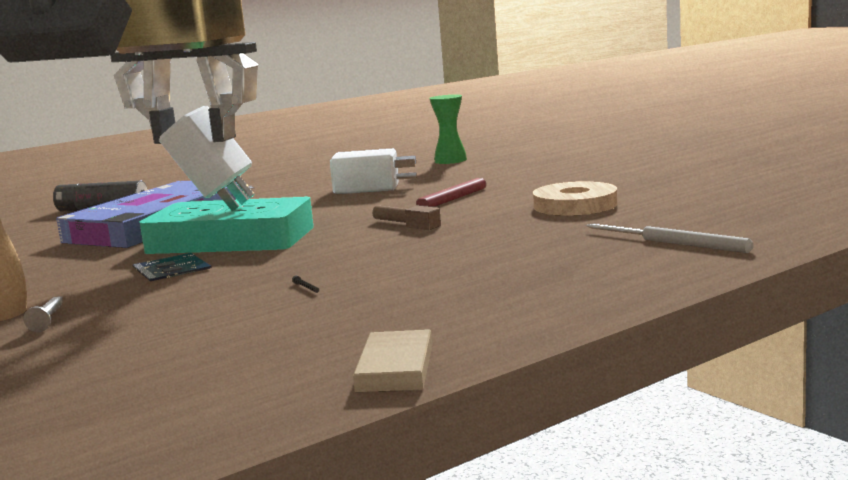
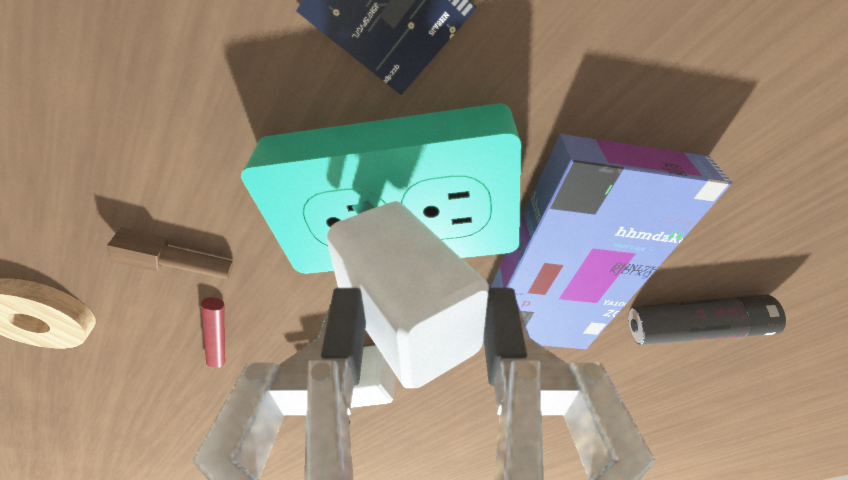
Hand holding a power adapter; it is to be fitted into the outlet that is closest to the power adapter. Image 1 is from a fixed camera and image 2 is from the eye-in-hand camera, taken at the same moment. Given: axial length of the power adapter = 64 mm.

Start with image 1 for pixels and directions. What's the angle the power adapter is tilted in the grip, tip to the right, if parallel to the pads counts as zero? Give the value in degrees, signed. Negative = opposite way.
33
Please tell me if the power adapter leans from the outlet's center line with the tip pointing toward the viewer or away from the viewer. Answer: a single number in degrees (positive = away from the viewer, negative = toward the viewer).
-13
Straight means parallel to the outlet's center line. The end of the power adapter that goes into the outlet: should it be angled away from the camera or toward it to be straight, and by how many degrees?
Away from the camera, 13°
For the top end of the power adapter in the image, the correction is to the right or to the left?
right
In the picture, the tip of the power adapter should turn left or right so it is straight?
left
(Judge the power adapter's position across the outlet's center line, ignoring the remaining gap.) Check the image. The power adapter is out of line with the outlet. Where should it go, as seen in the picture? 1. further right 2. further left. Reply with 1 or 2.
1
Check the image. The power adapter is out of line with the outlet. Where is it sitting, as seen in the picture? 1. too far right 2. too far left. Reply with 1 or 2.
2
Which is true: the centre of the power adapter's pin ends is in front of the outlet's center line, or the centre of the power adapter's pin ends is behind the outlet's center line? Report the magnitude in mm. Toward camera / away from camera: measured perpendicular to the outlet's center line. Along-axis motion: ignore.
in front, 3 mm
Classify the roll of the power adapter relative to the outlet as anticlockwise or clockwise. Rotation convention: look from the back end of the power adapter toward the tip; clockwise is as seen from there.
clockwise
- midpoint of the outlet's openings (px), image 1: (252, 208)
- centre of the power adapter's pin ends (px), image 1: (246, 201)
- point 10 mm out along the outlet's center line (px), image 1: (250, 192)
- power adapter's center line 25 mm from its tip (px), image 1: (220, 170)
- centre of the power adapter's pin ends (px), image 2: (349, 222)
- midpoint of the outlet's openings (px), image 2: (348, 221)
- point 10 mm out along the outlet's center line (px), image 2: (345, 239)
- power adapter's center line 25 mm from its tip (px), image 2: (381, 260)
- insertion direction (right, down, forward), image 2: [0.00, -0.71, 0.70]
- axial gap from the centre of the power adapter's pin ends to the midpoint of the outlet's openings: 5 mm
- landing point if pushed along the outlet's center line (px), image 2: (351, 213)
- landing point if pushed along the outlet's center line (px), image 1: (247, 209)
